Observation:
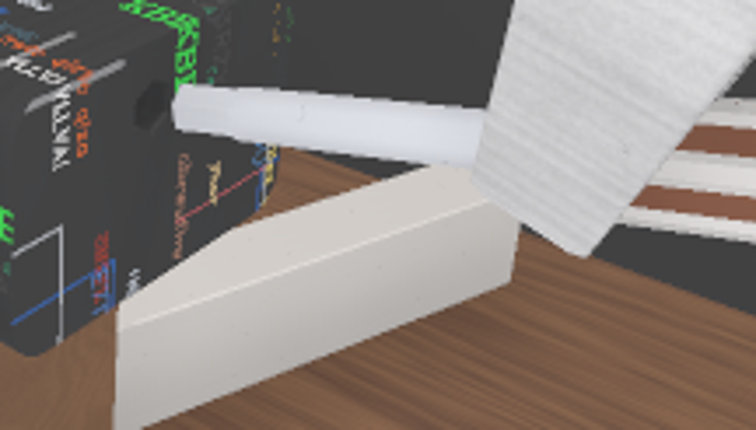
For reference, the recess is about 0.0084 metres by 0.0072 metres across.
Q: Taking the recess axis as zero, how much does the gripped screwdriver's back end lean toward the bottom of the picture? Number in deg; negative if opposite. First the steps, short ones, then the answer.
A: Tip at (183, 107)
50 mm back along its center line: (512, 143)
If it were straight, that would be at (489, 230)
The difference has a component of 89.8 px toward the top of the picture
At about 7.73 px/mm, that's 89.8 / 7.73 = 11.6 mm
Its back end leans asin(11.6 / 50) = 13° that way, so its tip points toward the bottom of the picture
Answer: -13
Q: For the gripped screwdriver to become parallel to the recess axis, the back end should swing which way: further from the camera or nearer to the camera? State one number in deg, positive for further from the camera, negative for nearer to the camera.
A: 0
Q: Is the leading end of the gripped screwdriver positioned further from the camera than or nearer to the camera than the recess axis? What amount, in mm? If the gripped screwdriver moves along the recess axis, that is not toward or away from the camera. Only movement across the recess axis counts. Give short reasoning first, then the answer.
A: Tip at (183, 107), recess at (153, 107)
Gap along the axis ≈ 2.8 mm
Pushed straight in, it lands at (168, 101)
Its miss has a component of 11.9 px further from the camera
Scale that way ≈ 3.58 px/mm
Offset = 11.9 / 3.58 = 3.3 mm
Answer: further, 3.3 mm
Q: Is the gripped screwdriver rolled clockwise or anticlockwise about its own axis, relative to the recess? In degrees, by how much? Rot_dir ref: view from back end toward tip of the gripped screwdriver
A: Unclear from this view: probably between 2° clockwise and 26° anticlockwise. A closer look or another angle would help.
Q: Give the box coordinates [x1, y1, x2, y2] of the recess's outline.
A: [137, 83, 168, 131]
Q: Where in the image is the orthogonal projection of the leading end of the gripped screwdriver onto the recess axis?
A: (167, 113)
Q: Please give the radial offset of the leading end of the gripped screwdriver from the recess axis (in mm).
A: 3.8 mm
